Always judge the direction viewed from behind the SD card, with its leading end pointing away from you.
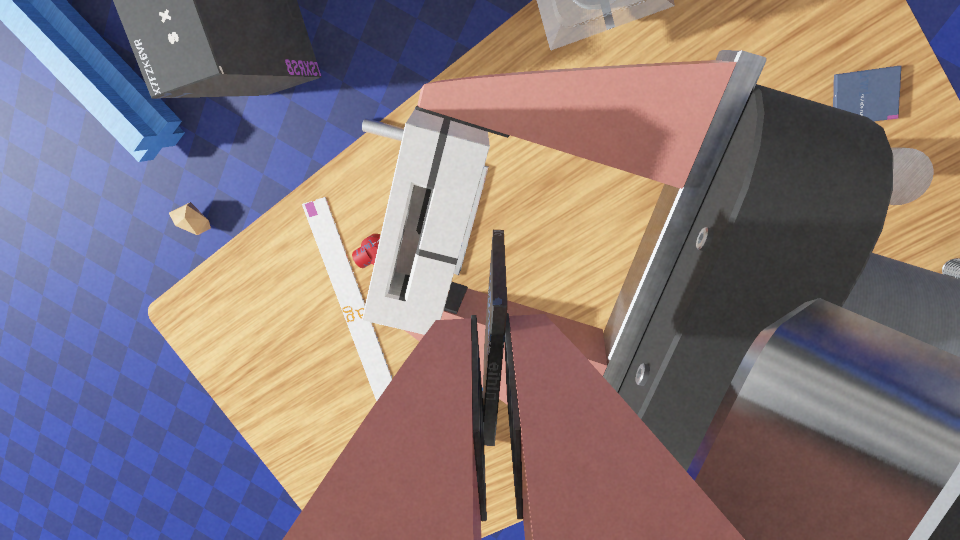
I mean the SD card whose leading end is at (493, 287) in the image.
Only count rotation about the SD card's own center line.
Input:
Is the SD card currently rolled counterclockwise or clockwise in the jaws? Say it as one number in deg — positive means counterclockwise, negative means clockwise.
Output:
-7
